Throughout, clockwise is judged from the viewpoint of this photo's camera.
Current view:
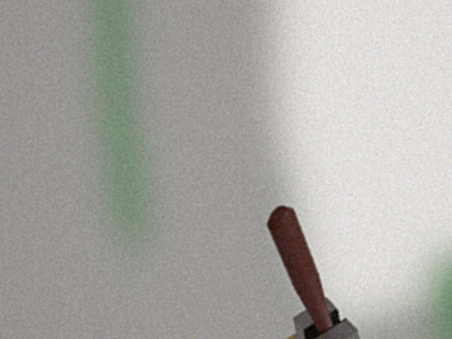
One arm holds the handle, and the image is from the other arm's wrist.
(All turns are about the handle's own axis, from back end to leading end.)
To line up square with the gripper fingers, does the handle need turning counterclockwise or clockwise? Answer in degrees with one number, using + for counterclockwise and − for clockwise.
-17
